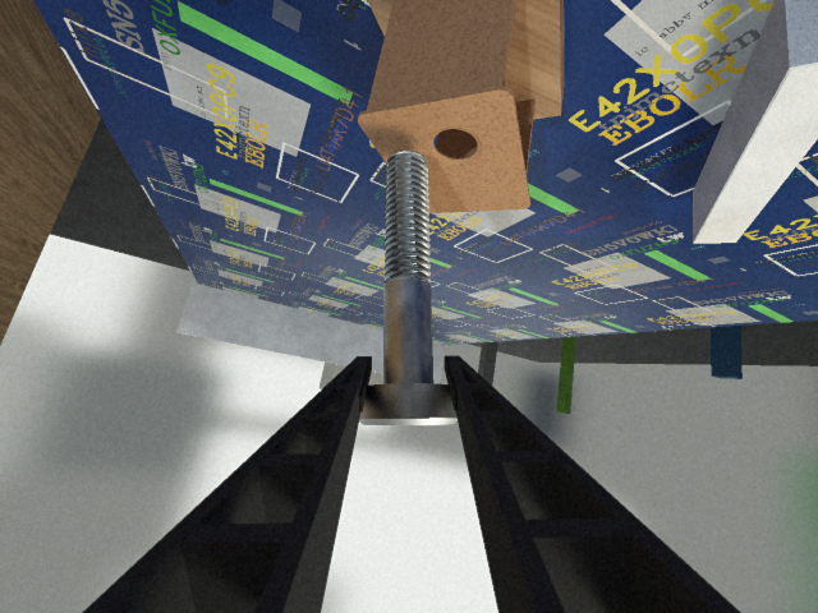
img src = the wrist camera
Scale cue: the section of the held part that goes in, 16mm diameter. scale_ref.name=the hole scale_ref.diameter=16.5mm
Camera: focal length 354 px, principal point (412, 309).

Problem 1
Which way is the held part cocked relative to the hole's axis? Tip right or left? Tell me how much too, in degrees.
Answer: 10 degrees left
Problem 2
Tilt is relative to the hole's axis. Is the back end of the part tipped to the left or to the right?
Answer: right
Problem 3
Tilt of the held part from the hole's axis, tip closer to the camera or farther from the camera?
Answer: Farther
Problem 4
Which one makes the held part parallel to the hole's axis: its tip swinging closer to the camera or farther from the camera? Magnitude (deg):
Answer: 5 degrees closer
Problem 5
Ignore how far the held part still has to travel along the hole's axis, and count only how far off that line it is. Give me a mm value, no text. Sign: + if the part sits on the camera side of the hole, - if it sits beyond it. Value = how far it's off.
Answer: -3.0
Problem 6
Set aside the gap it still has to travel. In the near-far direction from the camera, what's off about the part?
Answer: It's too far from the camera.
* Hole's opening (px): (454, 147)
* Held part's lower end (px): (407, 164)
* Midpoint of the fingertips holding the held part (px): (408, 362)
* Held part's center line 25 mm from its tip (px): (407, 223)
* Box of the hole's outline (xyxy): [433, 131, 477, 161]
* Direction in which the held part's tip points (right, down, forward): [-0.01, -0.96, 0.29]
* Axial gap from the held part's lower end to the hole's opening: 8.9 mm
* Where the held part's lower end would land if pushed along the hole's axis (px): (411, 143)
